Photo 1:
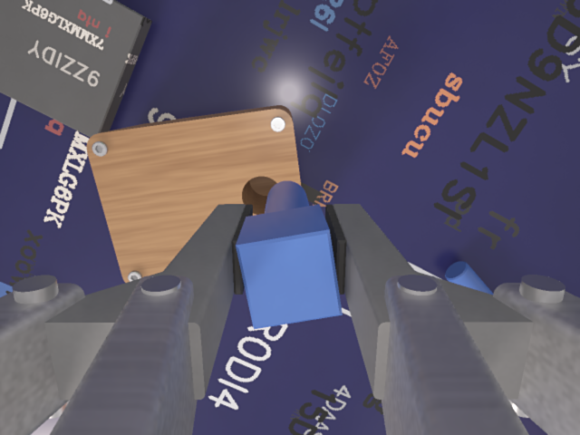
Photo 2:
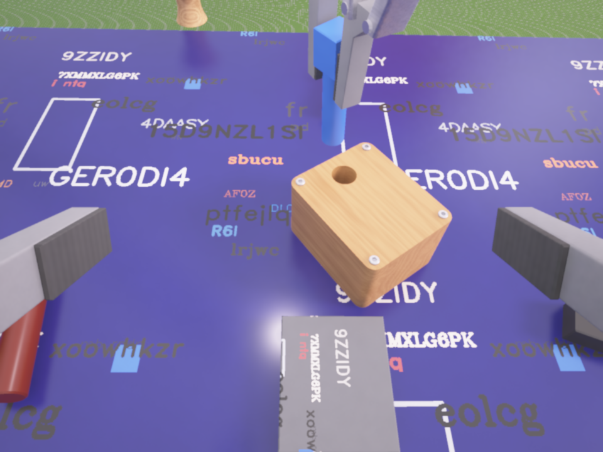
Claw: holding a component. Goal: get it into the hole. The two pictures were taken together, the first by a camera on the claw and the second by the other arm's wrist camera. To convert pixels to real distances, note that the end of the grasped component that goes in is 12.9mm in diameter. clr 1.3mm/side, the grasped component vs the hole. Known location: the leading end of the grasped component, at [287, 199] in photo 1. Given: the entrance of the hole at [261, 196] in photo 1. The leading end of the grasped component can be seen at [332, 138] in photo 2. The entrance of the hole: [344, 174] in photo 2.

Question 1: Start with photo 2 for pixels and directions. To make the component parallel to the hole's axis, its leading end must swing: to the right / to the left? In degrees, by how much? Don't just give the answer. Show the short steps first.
Leading end at [332, 138]
50 mm back along its center line: [336, 61]
If it were straight, that would be at [341, 60]
The difference has a component of 4.8 px to the left
At about 2.1 px/mm, that's 4.8 / 2.1 = 2.3 mm
Its rear end leans asin(2.3 / 50) = 3° that way, so its leading end points to the right
Answer: 3° left
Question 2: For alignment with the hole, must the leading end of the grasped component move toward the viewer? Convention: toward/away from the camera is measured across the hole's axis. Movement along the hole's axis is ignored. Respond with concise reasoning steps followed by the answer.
Photo 2: leading end at [332, 138], hole at [344, 174]
Photo 1: leading end at [287, 199], hole at [261, 196]
Let g be the gap along the axis, d the offset away from photo 2's camera, and s the offset to the right in photo 2
s ≈ -9.5 mm
In photo 2 it looks 19.3 mm out along the axis: 0.68 g + 0.73 d + 0.02 s = 19.3
In photo 1 it looks 8.2 mm across the axis (right is positive): 0.93 d - 0.36 s = 8.2
Solving: g = 23.1 mm, d = 5.1 mm
Answer: Yes
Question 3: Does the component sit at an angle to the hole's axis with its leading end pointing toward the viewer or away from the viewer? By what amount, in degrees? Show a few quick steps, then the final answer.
Leading end at [332, 138]
50 mm back along its center line: [336, 61]
If it were straight, that would be at [341, 60]
The difference has a component of 1.1 px toward the viewer
At about 1.21 px/mm, that's 1.1 / 1.21 = 0.9 mm
Its rear end leans asin(0.9 / 50) = 1° that way, so its leading end points away from the viewer
Answer: 1° away
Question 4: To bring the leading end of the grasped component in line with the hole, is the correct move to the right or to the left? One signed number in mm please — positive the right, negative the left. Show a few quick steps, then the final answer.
Leading end at [332, 138], hole at [344, 174]
Gap along the axis ≈ 23.1 mm
Pushed straight in, it lands at [329, 166]
Its miss has a component of 15.5 px to the left
Scale that way ≈ 1.63 px/mm
Offset = 15.5 / 1.63 = 9.5 mm
Answer: 9.5
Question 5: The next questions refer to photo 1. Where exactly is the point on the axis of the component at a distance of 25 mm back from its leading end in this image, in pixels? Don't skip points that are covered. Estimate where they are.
[287, 219]
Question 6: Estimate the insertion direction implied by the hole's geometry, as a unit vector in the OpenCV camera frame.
[0.00, -0.30, 0.96]
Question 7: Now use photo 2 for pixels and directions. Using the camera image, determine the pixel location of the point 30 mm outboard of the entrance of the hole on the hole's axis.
[349, 137]
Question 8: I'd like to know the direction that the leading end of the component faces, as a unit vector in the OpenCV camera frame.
[0.02, 0.58, 0.81]
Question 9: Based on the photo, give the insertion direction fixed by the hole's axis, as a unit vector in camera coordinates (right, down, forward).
[-0.03, 0.59, 0.81]
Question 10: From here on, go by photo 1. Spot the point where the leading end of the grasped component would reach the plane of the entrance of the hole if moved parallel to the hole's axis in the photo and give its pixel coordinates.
[287, 184]
